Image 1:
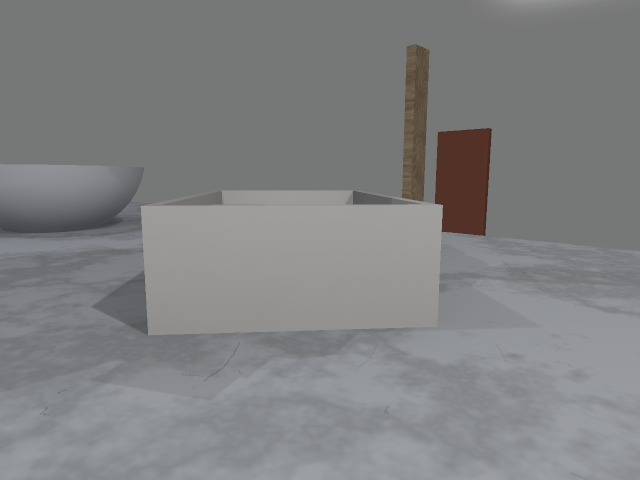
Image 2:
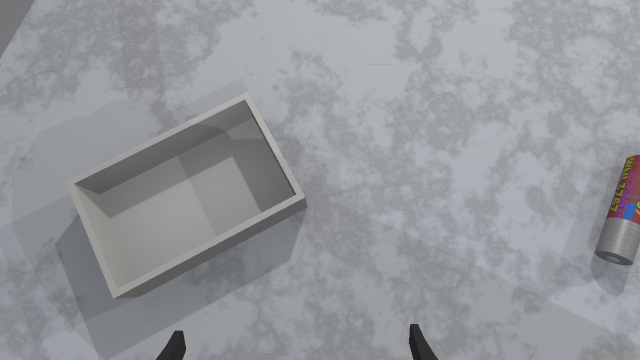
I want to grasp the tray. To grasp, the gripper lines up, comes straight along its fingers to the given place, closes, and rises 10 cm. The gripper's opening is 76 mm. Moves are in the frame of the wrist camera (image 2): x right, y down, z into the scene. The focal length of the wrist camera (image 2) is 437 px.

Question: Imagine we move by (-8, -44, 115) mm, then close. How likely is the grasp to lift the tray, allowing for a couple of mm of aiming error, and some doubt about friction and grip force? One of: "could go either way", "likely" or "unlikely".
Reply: could go either way
